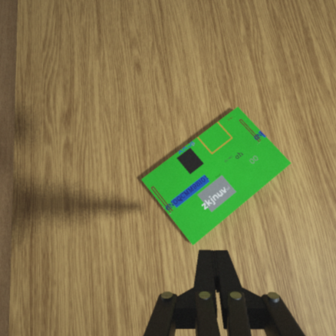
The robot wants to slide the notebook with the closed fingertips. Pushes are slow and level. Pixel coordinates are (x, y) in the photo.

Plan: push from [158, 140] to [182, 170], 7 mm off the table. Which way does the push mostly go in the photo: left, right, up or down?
down

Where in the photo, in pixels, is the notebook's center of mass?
[216, 172]

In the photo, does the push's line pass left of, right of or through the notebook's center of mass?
Left of it

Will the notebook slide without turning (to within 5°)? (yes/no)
no
